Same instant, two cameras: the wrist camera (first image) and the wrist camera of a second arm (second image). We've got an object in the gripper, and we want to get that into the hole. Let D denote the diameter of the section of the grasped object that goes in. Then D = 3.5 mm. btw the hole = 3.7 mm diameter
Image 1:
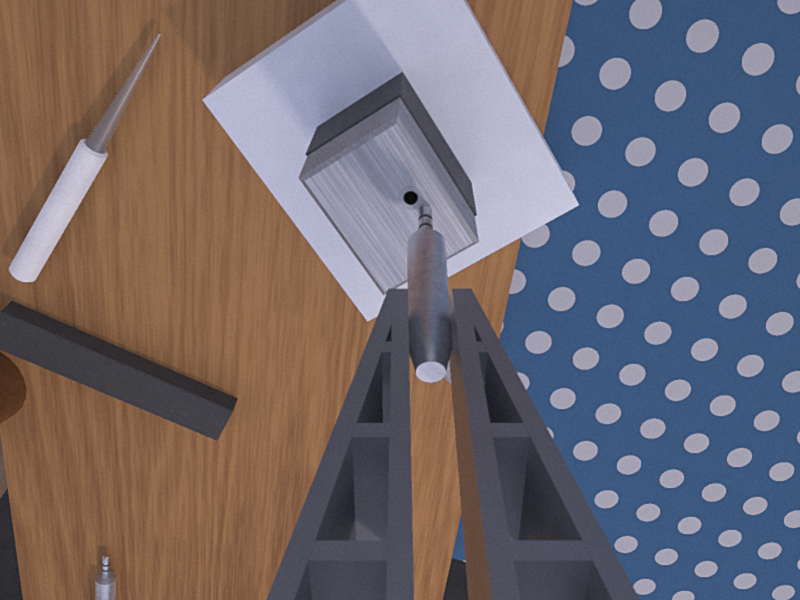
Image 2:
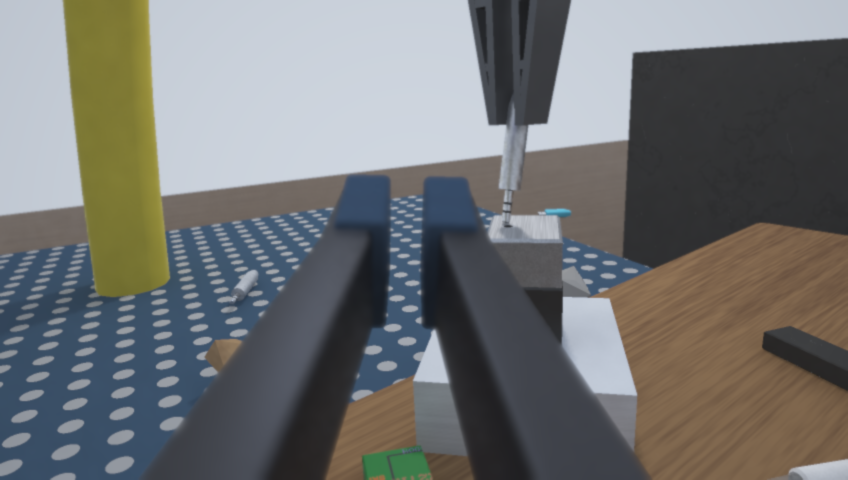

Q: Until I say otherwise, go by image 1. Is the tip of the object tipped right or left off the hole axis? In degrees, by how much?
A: Left, 1°

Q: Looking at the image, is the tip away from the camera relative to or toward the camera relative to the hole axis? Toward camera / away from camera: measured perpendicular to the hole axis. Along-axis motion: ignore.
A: Away

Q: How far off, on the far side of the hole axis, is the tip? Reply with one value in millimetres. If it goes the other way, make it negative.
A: 3

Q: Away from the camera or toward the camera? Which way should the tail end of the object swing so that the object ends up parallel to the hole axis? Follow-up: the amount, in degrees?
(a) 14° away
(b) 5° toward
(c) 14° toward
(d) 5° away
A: c
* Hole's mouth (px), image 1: [410, 197]
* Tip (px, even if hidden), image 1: [425, 210]
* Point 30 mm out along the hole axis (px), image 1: [409, 246]
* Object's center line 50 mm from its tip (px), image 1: [430, 352]
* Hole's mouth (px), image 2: [508, 226]
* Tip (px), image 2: [505, 222]
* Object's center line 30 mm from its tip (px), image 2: [514, 151]
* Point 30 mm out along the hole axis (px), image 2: [508, 154]
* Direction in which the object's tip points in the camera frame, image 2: [-0.11, 0.99, 0.08]
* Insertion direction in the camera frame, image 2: [0.05, 0.96, 0.27]
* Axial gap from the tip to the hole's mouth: 0 mm
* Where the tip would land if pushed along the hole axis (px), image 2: [505, 223]
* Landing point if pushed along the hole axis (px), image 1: [425, 209]

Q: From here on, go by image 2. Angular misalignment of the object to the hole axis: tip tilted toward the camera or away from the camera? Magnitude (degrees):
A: Toward, 12°

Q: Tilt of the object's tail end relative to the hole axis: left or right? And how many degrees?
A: Right, 7°
